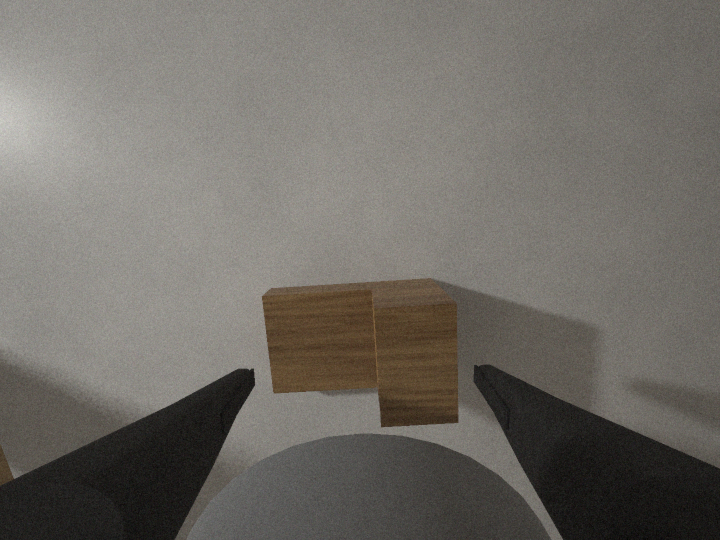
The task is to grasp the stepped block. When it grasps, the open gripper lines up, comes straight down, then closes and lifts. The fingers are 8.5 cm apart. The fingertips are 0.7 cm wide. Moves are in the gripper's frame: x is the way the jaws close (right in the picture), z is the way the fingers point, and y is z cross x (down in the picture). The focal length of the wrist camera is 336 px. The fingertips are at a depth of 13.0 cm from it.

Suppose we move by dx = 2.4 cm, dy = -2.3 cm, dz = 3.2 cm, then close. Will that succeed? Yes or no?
Yes

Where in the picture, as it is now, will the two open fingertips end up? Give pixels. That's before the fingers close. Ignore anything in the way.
[322, 297] and [502, 294]

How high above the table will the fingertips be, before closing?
2.2 cm
